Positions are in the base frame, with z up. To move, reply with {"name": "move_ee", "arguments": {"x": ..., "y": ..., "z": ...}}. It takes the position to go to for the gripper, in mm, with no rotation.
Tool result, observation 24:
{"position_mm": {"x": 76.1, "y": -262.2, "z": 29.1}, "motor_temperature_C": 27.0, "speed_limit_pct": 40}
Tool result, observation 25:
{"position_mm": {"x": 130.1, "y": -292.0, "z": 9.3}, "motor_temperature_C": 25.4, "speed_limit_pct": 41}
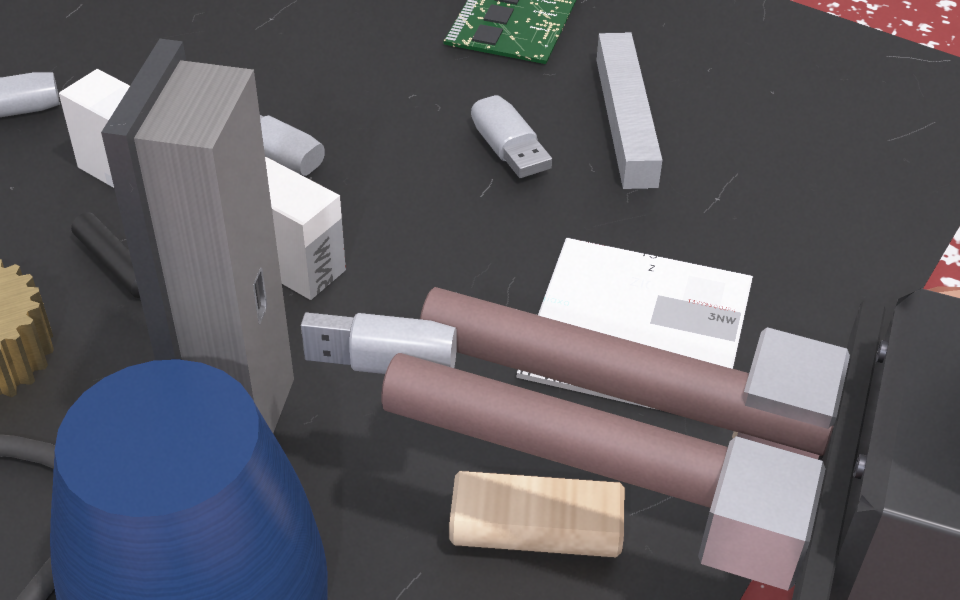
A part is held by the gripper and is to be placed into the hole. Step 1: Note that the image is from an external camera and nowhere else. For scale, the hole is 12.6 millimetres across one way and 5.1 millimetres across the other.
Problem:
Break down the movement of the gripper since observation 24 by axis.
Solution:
{"x": 54.0, "y": -29.8, "z": -19.8}

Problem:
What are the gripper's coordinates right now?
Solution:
{"x": 130.1, "y": -292.0, "z": 9.3}
